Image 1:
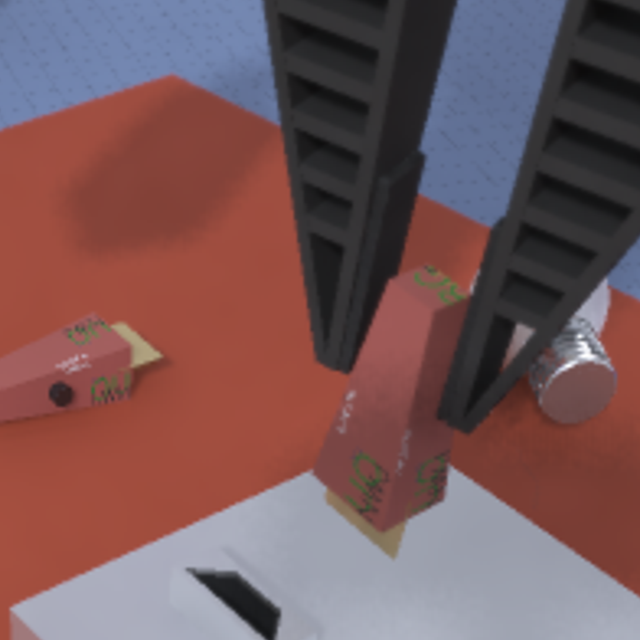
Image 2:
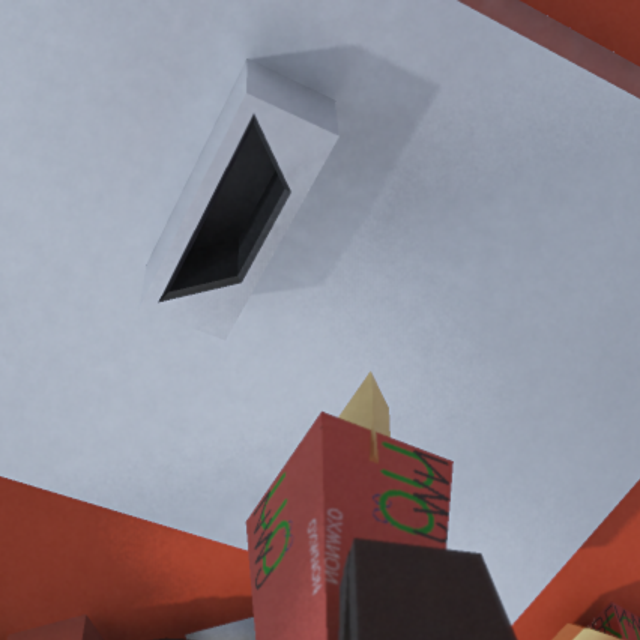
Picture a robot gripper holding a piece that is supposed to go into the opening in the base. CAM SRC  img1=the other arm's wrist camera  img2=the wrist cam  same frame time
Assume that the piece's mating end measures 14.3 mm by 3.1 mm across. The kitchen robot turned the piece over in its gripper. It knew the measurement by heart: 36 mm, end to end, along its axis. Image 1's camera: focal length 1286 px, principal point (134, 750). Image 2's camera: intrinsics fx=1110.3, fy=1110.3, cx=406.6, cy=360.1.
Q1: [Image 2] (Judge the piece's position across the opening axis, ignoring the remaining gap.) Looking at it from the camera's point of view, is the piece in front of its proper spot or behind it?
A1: behind
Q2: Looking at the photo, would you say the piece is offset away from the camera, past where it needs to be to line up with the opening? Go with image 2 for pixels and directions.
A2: Yes
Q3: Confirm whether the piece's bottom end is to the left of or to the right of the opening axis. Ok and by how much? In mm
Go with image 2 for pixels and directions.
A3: right, 8.9 mm
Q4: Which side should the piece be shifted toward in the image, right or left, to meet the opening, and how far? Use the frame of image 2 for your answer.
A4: Left, 8.9 mm
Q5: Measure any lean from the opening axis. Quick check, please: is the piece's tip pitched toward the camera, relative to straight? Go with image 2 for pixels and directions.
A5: Yes
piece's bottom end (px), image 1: (367, 526)
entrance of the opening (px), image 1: (243, 598)
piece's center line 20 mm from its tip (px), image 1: (399, 405)
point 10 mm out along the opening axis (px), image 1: (250, 543)
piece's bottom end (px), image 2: (347, 431)
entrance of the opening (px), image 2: (235, 225)
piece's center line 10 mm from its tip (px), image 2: (347, 520)
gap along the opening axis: 11.7 mm
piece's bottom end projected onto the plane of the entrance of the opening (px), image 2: (340, 349)
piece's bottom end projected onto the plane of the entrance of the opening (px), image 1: (352, 591)
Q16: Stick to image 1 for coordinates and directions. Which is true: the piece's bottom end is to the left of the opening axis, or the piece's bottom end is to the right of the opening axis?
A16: right
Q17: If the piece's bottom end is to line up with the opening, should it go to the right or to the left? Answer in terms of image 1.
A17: left
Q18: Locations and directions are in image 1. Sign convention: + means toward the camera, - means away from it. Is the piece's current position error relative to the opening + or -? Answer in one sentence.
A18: The error is -.
